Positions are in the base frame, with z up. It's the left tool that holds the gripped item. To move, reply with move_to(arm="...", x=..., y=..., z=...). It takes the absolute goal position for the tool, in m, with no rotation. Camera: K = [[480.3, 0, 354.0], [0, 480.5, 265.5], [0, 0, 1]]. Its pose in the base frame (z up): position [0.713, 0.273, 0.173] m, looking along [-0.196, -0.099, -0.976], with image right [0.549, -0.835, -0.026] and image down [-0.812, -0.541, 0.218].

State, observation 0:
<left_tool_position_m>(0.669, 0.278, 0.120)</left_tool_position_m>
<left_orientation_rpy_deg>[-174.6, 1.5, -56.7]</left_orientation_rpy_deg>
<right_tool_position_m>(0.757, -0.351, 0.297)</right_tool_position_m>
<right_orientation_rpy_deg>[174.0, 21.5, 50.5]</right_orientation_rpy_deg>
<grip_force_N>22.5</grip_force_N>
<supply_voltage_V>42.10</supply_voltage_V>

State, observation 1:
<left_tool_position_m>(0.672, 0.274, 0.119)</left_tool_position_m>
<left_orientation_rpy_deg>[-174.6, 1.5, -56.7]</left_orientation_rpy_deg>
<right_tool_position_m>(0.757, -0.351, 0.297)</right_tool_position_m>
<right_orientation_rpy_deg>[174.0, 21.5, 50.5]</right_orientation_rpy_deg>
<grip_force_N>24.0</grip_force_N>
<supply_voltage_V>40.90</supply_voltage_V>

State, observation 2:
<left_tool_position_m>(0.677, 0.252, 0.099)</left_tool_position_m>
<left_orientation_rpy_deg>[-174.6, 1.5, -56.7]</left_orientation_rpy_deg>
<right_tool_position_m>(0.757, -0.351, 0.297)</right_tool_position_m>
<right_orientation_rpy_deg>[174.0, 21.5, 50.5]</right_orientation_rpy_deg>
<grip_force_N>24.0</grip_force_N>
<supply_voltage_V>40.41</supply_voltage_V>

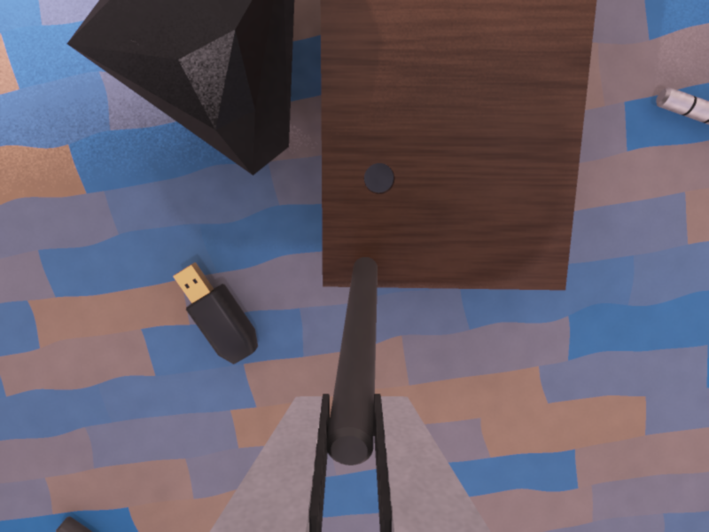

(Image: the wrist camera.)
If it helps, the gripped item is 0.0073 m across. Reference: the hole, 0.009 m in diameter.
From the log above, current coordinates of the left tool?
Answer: (0.677, 0.252, 0.099)
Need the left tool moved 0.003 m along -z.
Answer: move_to(arm="left", x=0.677, y=0.252, z=0.096)
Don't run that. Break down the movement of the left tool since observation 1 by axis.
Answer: (0.005, -0.022, -0.020)
